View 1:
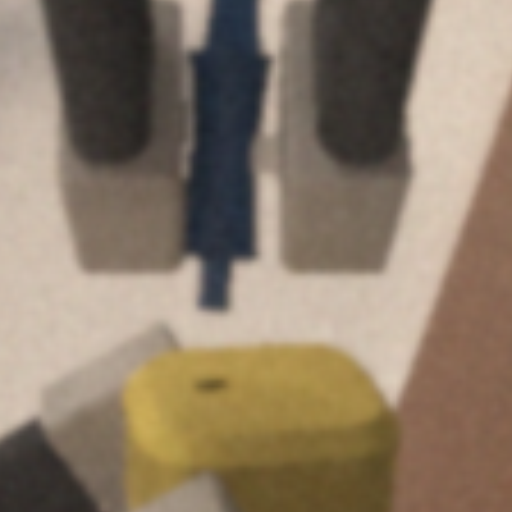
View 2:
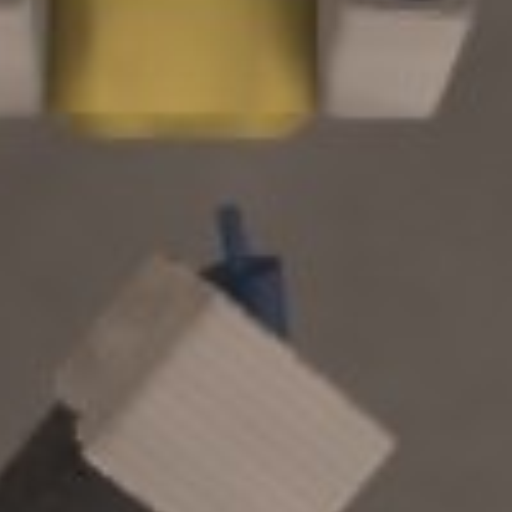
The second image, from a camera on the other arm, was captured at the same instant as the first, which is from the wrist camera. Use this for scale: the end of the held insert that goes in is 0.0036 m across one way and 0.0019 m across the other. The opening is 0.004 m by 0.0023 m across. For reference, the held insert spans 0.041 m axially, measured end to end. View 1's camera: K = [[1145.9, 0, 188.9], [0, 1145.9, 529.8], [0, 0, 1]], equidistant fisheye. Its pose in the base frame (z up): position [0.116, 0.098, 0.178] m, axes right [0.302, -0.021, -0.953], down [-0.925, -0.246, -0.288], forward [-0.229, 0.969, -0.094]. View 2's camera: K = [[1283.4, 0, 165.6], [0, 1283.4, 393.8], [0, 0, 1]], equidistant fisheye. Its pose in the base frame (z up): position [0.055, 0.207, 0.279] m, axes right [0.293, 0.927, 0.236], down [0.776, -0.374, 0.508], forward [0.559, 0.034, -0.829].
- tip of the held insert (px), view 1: (213,310)
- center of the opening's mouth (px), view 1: (211,385)
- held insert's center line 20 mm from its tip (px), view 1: (226,126)
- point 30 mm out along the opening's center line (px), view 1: (216,115)
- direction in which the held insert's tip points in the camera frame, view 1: [-0.06, 0.92, 0.38]
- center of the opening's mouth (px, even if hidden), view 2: (189,134)
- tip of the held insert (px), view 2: (227,208)
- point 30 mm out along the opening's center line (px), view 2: (188,440)
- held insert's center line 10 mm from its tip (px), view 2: (247,307)
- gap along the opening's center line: 7.2 mm
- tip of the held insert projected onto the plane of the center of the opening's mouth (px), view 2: (227,133)
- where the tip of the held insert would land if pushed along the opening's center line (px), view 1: (212,369)
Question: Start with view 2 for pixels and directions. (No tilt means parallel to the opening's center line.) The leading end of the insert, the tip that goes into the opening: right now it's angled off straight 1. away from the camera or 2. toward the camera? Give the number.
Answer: 2
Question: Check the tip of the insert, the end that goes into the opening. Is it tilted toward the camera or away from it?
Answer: Toward the camera
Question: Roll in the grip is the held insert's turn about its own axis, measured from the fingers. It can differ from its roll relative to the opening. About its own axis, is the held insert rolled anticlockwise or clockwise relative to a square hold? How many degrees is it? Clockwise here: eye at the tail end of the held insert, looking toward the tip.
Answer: Unclear from this view: somewhere between 27.0° clockwise and 6.0° anticlockwise. A closer look or another angle would help.
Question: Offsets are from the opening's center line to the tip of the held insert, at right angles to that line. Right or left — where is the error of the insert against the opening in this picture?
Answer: Right
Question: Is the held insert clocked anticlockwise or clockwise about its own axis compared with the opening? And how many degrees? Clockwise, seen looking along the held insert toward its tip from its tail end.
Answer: Unclear from this view: somewhere between 17.0° clockwise and 16.0° anticlockwise. A closer look or another angle would help.
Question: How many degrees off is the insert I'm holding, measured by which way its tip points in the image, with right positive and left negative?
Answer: -11.7°
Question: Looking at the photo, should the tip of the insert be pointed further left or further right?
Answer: It should be pointed further right.
